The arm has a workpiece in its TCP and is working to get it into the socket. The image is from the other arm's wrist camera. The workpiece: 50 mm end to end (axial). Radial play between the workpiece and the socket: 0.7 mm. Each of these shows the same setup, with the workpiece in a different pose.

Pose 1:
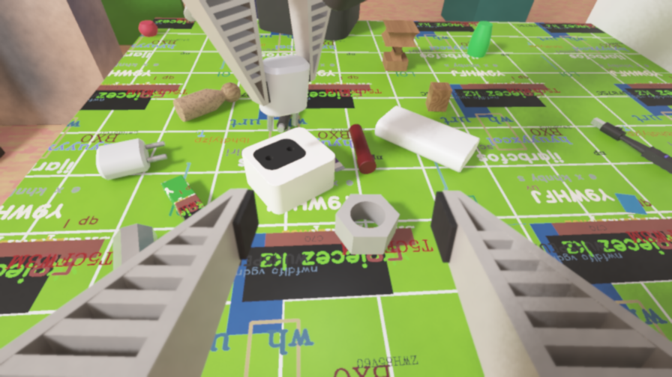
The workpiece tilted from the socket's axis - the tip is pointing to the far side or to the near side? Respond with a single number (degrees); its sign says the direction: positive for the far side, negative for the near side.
1
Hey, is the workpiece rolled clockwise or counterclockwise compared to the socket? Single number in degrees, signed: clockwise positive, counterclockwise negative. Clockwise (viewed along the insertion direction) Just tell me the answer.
8
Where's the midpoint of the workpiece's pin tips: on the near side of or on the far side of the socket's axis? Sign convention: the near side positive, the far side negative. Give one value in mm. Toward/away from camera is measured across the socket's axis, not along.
0.7
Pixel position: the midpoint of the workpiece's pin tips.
(282, 127)
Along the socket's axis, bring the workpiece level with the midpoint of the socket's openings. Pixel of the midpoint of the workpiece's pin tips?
(285, 153)

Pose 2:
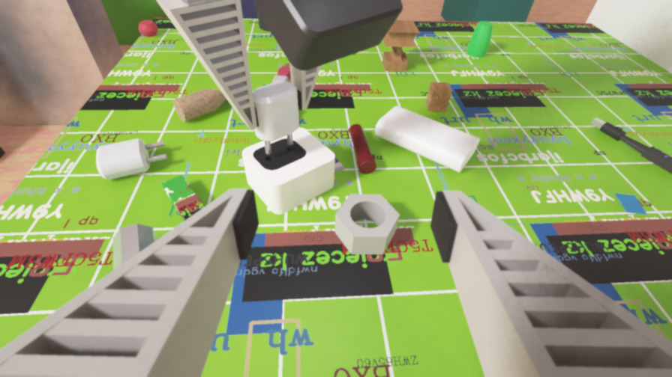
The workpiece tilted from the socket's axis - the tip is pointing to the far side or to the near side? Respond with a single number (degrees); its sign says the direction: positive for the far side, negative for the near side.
0
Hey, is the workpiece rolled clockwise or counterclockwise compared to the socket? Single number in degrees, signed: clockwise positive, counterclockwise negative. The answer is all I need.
0
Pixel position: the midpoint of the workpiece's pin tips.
(279, 148)
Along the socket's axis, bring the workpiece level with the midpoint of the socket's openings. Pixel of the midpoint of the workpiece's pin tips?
(280, 153)

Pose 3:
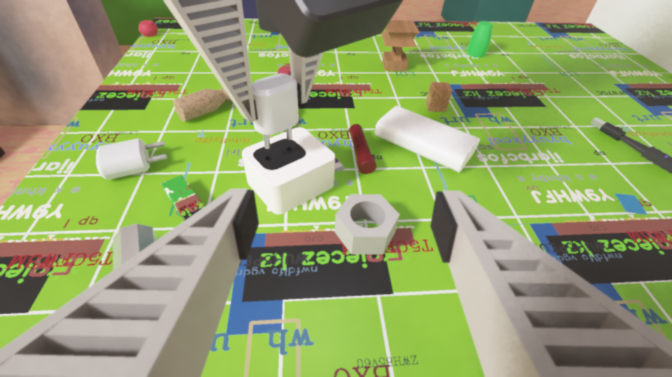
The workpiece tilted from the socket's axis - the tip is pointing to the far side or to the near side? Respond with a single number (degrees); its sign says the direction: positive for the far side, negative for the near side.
0
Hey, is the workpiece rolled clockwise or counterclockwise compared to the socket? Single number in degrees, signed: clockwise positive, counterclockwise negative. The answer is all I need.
0
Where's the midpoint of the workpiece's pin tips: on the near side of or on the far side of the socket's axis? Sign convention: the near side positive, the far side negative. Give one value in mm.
0.0
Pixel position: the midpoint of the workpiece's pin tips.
(278, 142)
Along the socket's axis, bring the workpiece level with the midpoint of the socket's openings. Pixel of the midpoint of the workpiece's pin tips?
(279, 153)

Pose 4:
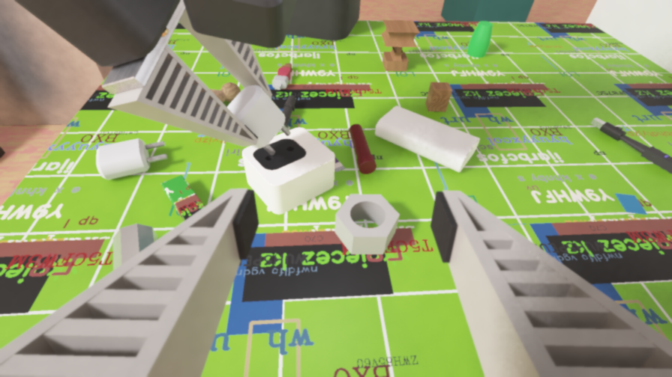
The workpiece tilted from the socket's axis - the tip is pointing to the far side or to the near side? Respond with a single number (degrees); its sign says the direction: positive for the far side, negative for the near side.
11
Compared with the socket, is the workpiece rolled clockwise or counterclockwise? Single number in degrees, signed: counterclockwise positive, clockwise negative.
7
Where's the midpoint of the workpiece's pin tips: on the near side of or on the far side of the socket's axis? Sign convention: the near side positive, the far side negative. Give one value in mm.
-4.1
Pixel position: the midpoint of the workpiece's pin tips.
(280, 143)
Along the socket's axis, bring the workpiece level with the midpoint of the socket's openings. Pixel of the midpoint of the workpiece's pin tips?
(281, 149)

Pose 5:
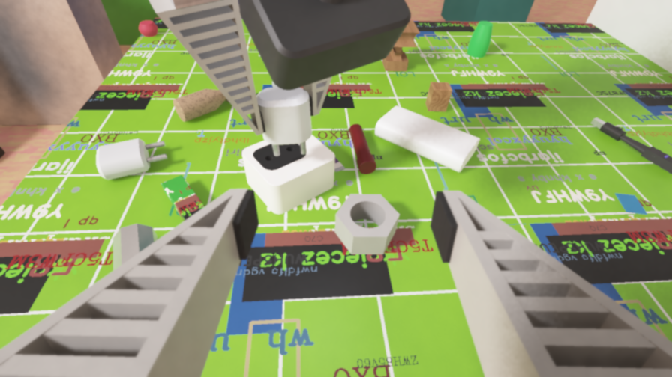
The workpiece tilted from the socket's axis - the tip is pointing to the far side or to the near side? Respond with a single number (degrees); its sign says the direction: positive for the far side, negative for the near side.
3
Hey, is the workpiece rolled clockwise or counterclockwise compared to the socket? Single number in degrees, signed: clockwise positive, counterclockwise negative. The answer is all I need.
34
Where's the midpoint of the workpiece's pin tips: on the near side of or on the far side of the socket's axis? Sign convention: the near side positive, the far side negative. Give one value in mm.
16.1
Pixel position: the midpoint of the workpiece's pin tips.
(290, 153)
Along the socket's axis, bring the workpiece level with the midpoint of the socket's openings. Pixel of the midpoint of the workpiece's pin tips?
(291, 166)

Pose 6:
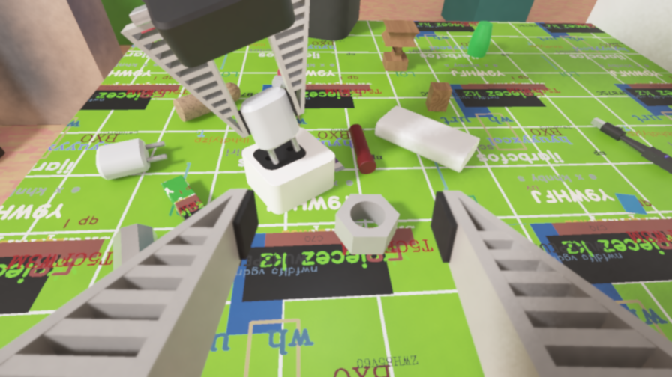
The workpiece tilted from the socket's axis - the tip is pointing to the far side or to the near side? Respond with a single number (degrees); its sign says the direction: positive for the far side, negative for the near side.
-7
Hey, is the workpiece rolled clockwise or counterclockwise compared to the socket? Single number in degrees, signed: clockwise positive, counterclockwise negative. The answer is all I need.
3
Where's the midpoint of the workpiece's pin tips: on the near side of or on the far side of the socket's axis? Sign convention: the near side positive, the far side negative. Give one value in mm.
9.4
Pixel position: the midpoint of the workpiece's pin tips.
(287, 156)
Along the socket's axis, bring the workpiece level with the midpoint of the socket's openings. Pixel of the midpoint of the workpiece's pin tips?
(287, 160)

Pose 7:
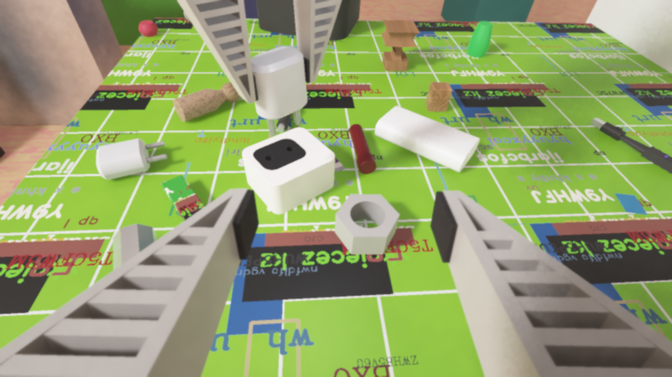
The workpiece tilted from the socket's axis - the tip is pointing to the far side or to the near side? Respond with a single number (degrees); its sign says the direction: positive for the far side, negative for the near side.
2
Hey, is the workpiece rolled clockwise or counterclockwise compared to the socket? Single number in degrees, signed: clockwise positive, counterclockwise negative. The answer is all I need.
0
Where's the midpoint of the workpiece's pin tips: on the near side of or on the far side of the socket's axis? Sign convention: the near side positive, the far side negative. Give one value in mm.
20.7
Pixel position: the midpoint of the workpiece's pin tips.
(285, 128)
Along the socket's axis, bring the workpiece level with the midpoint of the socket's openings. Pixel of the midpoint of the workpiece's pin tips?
(289, 170)

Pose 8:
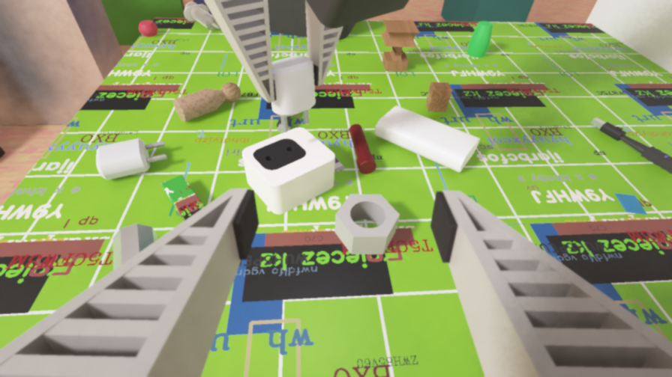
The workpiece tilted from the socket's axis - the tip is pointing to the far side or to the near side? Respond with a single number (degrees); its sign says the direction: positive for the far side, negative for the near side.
-5
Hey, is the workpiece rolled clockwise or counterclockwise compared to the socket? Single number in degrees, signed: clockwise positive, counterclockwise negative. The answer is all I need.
1
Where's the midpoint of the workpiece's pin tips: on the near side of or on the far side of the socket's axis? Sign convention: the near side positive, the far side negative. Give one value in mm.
-9.1
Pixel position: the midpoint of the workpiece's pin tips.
(296, 127)
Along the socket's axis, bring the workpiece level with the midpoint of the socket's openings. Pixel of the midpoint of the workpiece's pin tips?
(297, 145)
